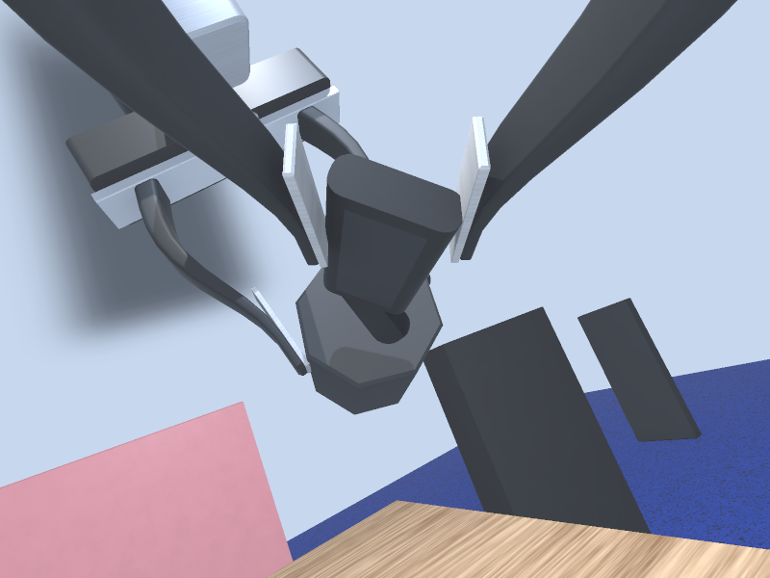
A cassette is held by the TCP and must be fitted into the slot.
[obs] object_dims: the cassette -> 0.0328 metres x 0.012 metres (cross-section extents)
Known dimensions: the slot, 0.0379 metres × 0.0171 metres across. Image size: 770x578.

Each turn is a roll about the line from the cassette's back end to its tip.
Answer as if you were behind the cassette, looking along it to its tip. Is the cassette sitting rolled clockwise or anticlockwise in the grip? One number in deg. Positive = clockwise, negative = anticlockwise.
+19.3
